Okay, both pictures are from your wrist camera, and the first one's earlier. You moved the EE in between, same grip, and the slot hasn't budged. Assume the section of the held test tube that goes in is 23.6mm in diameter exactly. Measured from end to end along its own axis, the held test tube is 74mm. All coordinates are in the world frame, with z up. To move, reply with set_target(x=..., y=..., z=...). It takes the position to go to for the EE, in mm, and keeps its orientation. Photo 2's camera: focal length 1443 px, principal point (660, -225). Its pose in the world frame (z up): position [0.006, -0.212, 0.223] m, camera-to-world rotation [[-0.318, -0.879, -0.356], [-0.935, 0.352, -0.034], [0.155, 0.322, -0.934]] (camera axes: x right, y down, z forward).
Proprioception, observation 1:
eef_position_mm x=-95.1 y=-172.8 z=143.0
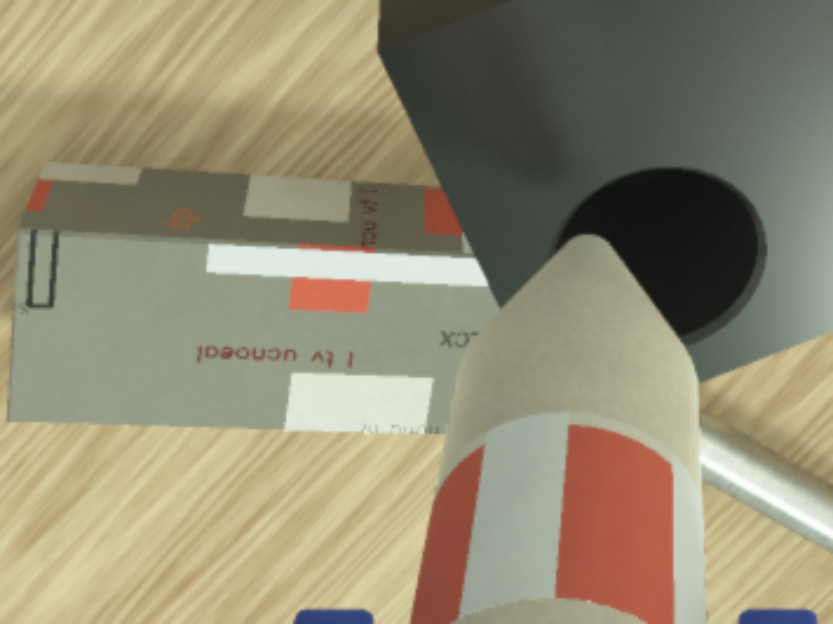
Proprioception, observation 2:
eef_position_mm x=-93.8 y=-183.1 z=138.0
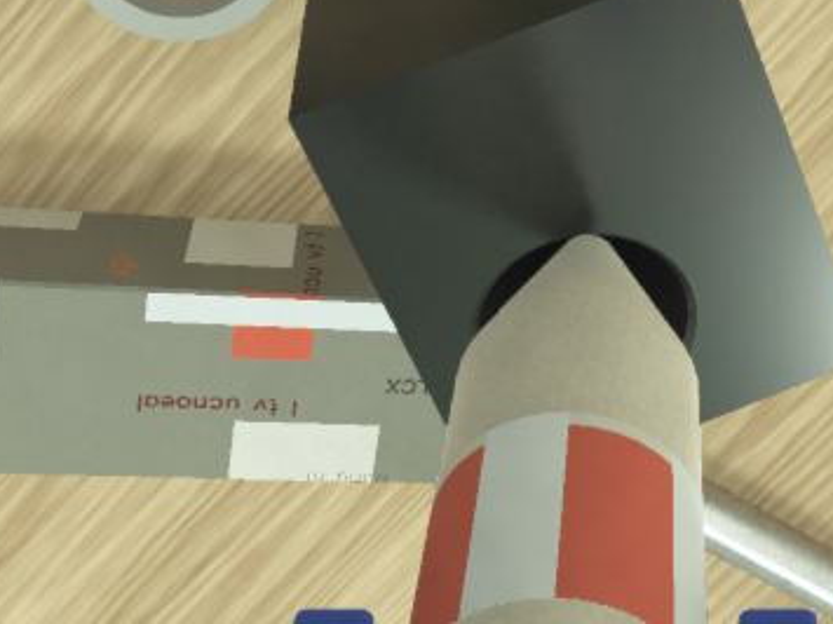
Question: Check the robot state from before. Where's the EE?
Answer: x=-93.8 y=-183.1 z=138.0
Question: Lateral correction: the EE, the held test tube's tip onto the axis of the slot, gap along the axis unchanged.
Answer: set_target(x=-105.1, y=-179.0, z=138.0)
